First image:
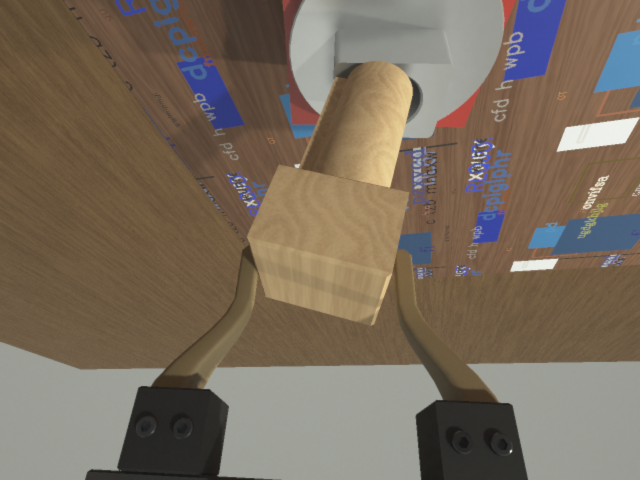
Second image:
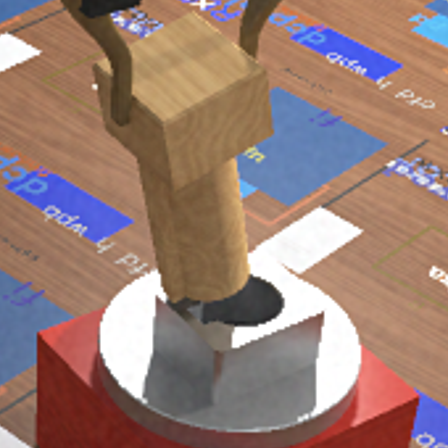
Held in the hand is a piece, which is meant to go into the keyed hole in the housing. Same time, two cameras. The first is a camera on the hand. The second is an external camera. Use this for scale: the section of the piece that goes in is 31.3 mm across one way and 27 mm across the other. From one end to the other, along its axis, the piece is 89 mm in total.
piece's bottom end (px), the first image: (378,91)
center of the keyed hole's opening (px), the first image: (387,103)
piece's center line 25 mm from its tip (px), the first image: (364,134)
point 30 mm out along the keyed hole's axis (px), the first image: (391,154)
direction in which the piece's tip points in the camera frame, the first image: [0.28, -0.82, 0.49]
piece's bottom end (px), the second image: (210,272)
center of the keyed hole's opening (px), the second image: (241,299)
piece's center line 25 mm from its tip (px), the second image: (202,219)
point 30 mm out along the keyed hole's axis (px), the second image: (249,227)
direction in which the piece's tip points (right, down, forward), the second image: [0.08, 0.64, 0.77]
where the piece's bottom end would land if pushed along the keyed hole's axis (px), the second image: (209,286)
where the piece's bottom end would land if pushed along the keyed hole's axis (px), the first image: (377,81)
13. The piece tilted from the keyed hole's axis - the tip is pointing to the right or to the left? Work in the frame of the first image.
right
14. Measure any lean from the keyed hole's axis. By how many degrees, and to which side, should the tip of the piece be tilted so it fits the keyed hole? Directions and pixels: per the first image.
13.7° to the left
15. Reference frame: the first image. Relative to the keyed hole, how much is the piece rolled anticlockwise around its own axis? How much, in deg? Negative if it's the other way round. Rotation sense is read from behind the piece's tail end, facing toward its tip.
0.0
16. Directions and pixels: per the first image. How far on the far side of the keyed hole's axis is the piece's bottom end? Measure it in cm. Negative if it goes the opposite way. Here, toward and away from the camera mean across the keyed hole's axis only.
-1.19
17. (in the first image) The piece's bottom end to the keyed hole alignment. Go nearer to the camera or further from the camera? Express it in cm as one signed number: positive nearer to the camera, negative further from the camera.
-1.19
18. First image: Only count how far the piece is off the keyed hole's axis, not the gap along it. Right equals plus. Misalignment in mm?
-3.3 mm
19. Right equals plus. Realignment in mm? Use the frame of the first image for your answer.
3.3 mm
